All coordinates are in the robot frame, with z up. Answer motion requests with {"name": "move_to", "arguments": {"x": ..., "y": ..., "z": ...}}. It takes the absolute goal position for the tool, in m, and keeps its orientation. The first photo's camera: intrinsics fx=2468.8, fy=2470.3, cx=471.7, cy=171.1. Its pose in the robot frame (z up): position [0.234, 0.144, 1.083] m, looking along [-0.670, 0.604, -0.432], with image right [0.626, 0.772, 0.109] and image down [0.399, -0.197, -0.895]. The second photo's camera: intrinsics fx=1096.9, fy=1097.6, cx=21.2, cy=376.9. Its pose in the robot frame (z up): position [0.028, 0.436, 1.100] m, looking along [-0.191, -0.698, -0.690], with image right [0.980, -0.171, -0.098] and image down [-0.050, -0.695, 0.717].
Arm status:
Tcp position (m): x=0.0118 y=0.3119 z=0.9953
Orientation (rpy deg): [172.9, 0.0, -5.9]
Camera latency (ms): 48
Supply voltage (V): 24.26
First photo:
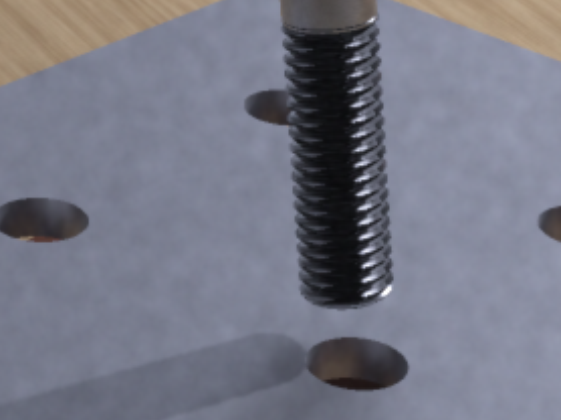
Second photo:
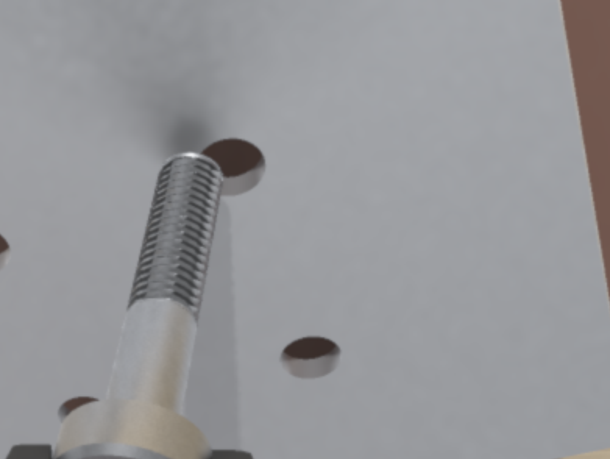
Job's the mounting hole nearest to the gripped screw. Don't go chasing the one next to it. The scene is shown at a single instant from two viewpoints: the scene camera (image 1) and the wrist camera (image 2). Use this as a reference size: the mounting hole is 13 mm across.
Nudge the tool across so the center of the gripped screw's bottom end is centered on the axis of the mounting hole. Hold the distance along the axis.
{"name": "move_to", "arguments": {"x": 0.0189, "y": 0.3088, "z": 0.9953}}

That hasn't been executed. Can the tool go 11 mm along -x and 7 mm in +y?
{"name": "move_to", "arguments": {"x": 0.0008, "y": 0.3189, "z": 0.9953}}
